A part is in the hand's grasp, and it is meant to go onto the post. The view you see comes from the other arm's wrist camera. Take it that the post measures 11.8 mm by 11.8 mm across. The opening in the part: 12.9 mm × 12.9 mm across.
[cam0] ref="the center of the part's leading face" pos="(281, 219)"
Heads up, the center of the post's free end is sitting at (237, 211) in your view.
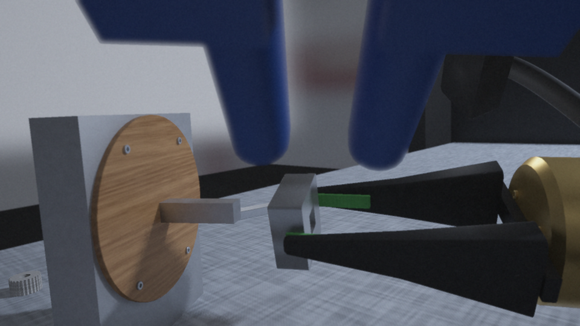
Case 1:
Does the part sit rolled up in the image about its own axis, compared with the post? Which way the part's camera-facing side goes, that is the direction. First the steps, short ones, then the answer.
Across its leading end, its midline runs from (277, 188) to (285, 248)
Matched to the post, that would run from (279, 184) to (283, 253)
So it's rolled about 17° down in the image
Final answer: no
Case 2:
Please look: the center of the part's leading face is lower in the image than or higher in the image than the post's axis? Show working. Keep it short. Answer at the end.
Leading end at (281, 219), post at (237, 211)
Gap along the axis ≈ 26.2 mm
Pushed straight on, it lands at (236, 218)
Its miss has a component of 7.8 px down in the image
Scale that way ≈ 1.78 px/mm
Offset = 7.8 / 1.78 = 4.4 mm
Final answer: lower
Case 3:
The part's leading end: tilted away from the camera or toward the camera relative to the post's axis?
away
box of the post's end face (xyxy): [232, 198, 241, 223]
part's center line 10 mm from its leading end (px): (299, 219)
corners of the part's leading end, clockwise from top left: (285, 172), (293, 229), (276, 270), (266, 206)
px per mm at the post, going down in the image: 1.8
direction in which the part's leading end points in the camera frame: [-0.97, 0.01, 0.24]
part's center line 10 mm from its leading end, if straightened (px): (299, 219)
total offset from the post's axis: 4.4 mm
